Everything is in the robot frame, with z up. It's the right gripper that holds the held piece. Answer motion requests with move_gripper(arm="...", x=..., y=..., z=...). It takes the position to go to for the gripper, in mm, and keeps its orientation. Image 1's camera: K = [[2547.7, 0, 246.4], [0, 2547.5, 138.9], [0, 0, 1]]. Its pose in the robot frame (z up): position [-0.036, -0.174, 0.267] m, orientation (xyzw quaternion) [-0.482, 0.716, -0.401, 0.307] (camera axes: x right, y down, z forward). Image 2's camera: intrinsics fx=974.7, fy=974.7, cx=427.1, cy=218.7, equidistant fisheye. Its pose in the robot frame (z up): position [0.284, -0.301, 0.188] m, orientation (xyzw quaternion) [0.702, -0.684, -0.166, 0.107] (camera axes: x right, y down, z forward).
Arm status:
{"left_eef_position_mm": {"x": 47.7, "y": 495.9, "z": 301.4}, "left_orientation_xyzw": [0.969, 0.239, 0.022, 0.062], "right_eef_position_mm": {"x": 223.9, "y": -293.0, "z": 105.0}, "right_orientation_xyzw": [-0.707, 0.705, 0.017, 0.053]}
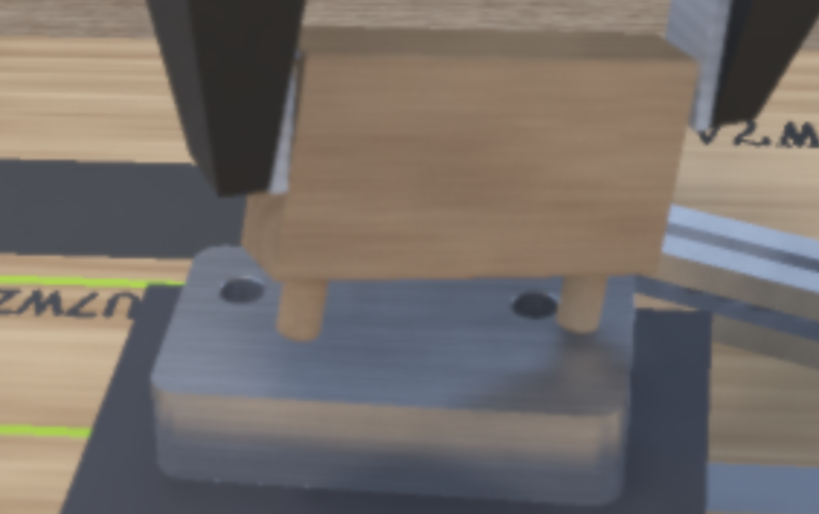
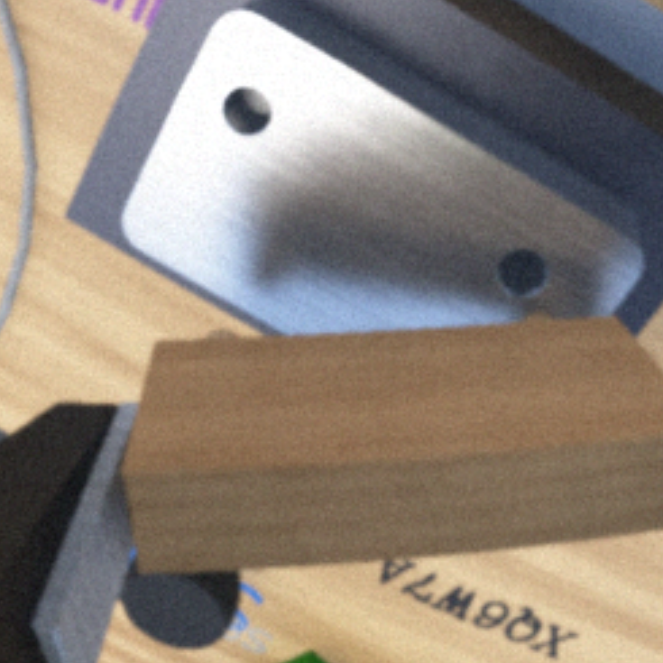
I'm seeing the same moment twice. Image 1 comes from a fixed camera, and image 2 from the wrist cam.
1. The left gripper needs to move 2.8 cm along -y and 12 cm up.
move_gripper(arm="left", x=47.7, y=467.9, z=421.4)
